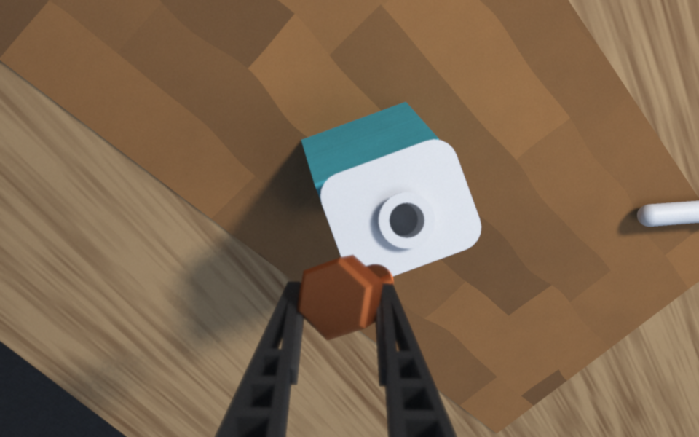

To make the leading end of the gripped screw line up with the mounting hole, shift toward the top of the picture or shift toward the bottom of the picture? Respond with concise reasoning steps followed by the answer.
Tip at [376, 282], mounting hole at [406, 220]
Gap along the axis ≈ 38.6 mm
Pushed straight in, it lands at [370, 269]
Its miss has a component of 49.0 px toward the bottom of the picture
Scale that way ≈ 2.61 px/mm
Offset = 49.0 / 2.61 = 18.8 mm
Answer: up
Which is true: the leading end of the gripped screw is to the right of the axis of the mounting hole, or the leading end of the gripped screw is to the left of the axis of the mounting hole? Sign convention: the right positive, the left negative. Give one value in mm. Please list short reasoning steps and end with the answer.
Tip at [376, 282], mounting hole at [406, 220]
Gap along the axis ≈ 38.6 mm
Pushed straight in, it lands at [370, 269]
Its miss has a component of 36.5 px to the left
Scale that way ≈ 2.61 px/mm
Offset = 36.5 / 2.61 = 14.0 mm
Answer: -14.0
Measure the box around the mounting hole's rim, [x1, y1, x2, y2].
[389, 202, 424, 238]
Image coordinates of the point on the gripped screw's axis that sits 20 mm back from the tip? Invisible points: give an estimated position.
[357, 289]
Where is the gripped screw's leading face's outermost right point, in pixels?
[394, 282]
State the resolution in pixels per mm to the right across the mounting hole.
2.6
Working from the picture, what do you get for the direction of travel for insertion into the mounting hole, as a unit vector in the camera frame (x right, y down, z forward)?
[-0.01, -0.02, 1.00]
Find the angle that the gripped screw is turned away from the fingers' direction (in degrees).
35
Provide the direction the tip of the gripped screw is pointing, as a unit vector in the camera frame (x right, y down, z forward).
[0.32, -0.01, 0.95]
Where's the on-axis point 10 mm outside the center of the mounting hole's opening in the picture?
[410, 220]
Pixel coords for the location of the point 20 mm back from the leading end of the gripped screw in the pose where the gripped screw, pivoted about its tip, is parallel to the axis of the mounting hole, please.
[380, 290]
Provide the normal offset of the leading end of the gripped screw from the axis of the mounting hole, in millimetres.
23.4
